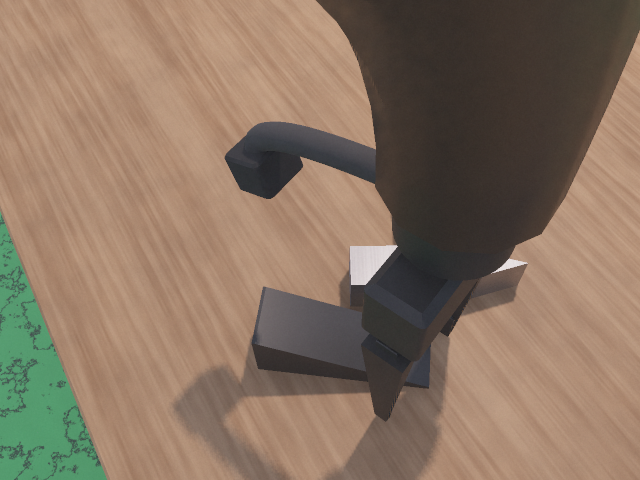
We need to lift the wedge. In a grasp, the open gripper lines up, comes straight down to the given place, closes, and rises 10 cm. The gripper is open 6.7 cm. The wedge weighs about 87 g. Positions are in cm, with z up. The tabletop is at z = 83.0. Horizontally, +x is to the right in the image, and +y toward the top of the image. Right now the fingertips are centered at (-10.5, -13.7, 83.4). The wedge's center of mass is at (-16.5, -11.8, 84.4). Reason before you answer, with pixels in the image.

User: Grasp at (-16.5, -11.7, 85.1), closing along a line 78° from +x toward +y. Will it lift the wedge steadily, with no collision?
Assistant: Open fingertips: (308, 382) and (331, 288)
Their height above the table: 2.1 cm
Way in: clear.
The fingers overlap it by 0.9 cm from their tips.
Width at the pads: 3.9 cm
Once gripped, the pads press on it about 5° from head-on.
Weight: about 87 g
Center of mass: (321, 339), 0.1 cm horizontally from the middle of where it's gripped
The pads can hold that.
Answer: Yes
